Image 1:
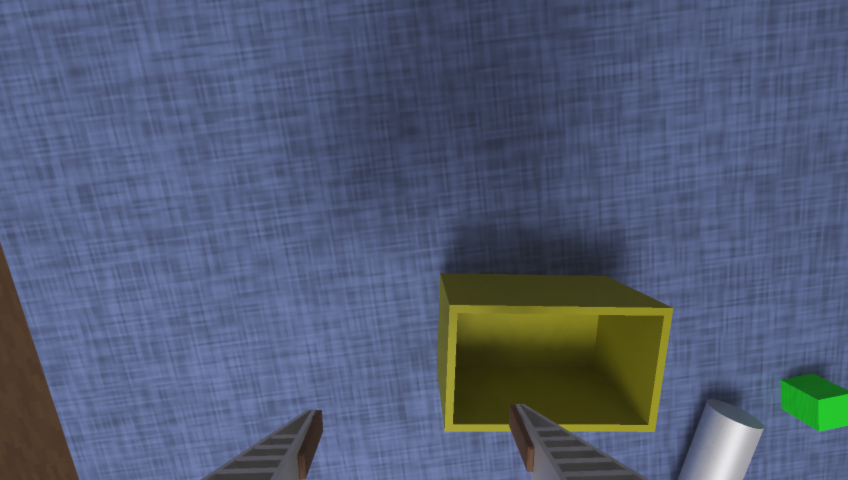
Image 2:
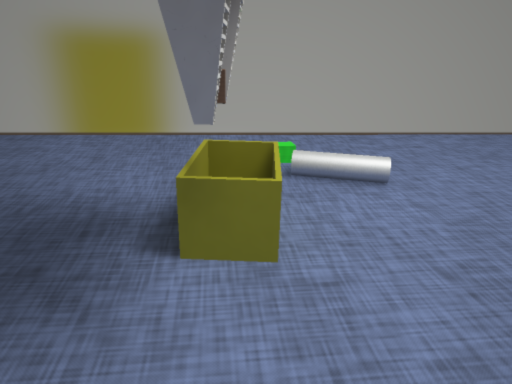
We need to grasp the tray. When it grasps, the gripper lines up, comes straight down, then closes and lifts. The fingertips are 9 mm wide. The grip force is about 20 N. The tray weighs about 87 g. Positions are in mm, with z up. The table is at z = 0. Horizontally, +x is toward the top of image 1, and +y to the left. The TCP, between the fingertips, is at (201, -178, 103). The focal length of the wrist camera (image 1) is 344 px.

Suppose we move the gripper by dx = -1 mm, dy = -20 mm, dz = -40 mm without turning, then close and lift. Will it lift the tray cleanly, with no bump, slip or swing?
No

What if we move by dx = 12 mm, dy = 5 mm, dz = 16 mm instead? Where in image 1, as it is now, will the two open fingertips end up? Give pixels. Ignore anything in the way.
(289, 421) and (507, 415)

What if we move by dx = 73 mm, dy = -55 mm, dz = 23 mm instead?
(497, 222) and (746, 219)
